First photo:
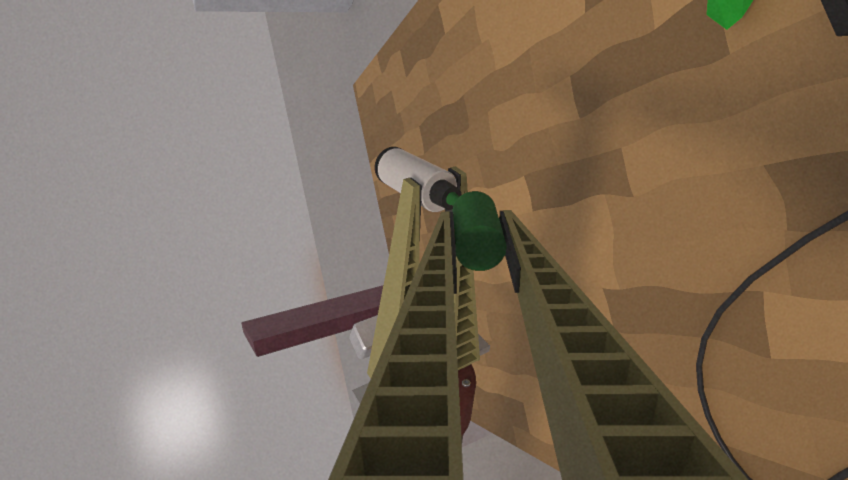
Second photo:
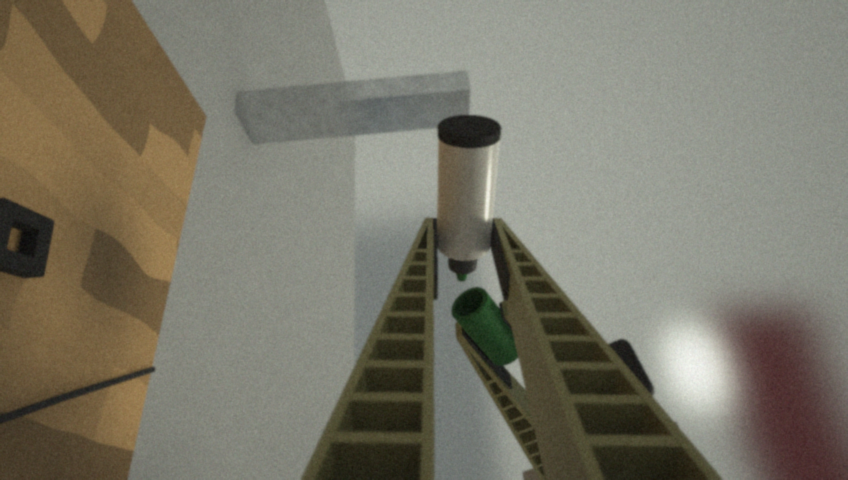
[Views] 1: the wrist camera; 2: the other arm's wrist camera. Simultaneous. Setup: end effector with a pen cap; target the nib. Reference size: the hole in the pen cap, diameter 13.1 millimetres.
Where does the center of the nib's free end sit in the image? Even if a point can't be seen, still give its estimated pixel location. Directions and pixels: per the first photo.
[460, 202]
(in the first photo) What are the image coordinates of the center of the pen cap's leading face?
[474, 211]
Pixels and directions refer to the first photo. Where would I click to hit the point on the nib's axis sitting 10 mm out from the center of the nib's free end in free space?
[474, 210]
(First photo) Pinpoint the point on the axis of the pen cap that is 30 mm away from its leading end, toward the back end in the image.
[480, 246]
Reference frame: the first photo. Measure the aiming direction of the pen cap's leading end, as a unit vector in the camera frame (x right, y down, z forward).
[0.03, -0.44, 0.90]
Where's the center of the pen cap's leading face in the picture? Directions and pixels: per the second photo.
[468, 302]
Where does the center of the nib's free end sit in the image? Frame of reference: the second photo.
[461, 278]
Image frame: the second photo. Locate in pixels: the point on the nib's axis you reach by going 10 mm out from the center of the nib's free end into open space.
[460, 298]
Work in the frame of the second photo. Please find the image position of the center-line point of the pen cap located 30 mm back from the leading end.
[504, 346]
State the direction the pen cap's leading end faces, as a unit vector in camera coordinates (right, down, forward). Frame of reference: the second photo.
[-0.56, -0.68, -0.47]
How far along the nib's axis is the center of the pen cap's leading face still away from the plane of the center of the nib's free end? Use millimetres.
14.1 mm
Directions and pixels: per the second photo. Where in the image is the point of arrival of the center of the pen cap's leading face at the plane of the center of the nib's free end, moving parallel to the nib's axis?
[470, 274]
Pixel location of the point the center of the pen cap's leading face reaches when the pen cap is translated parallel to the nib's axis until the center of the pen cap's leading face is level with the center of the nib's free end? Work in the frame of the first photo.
[453, 199]
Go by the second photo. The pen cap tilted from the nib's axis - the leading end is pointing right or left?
left
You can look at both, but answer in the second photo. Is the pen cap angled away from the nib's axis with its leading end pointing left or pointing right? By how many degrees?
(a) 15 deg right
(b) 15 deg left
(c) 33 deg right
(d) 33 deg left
d
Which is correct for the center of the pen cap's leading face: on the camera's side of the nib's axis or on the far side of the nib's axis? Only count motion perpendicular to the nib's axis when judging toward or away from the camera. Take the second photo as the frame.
far side
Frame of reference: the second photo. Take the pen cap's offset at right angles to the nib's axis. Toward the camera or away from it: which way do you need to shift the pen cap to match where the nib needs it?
Toward
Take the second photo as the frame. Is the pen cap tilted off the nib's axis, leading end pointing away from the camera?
no
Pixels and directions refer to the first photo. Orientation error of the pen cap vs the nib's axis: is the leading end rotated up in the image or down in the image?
up
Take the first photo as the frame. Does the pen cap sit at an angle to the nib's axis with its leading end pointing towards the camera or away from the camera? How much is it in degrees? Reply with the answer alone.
away, 29 deg
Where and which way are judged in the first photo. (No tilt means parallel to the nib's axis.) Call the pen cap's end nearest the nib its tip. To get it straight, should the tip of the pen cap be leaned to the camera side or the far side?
Lean it 29° to the camera side.
